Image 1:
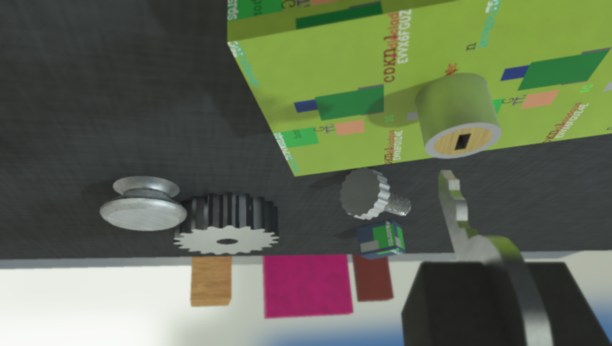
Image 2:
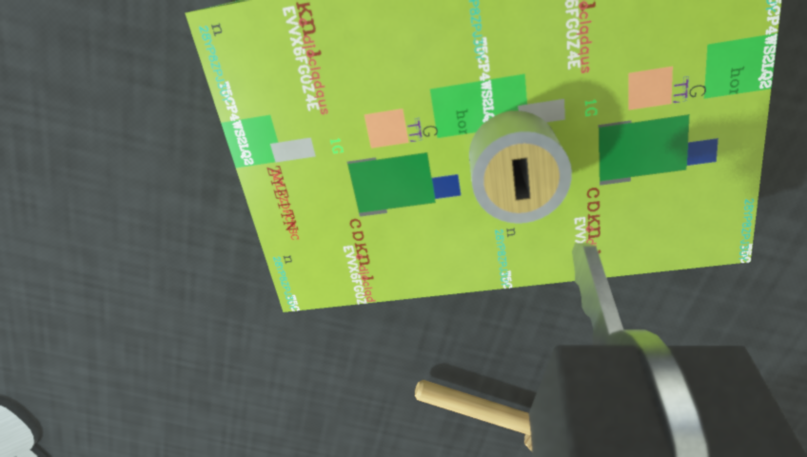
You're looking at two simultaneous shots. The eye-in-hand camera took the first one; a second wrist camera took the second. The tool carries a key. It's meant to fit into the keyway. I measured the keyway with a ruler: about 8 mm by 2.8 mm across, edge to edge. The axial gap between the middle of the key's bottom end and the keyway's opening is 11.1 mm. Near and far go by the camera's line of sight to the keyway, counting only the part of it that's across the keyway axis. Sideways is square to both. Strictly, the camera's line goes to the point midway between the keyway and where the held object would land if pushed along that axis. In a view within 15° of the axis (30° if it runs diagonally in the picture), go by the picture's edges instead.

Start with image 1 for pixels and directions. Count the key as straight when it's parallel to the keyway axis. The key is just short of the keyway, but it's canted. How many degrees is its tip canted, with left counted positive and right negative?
+4°
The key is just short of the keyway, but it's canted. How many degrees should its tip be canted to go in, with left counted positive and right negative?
-4°
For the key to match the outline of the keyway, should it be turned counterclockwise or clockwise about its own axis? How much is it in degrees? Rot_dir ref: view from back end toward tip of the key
11 degrees counterclockwise
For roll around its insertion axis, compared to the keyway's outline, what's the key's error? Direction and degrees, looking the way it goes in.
Clockwise 11°
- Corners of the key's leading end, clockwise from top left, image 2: (574, 242), (587, 242), (584, 251), (571, 251)
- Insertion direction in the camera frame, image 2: [0.07, -0.45, 0.89]
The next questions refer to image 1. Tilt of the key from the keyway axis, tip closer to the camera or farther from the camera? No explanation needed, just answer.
Farther
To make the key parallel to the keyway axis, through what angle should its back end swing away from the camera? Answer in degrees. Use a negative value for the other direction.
19
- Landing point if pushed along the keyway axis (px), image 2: (566, 218)
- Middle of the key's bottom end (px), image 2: (579, 247)
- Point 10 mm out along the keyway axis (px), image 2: (528, 202)
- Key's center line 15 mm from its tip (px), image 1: (462, 231)
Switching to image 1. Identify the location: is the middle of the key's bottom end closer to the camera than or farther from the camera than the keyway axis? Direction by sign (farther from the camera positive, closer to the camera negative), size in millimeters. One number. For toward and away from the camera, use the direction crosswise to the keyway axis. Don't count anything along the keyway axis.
-10.4
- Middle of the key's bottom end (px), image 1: (444, 173)
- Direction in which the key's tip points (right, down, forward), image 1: [0.00, -0.72, 0.69]
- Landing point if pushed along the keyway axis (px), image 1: (434, 128)
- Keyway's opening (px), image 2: (521, 179)
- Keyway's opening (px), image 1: (462, 141)
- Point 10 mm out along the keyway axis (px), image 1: (472, 180)
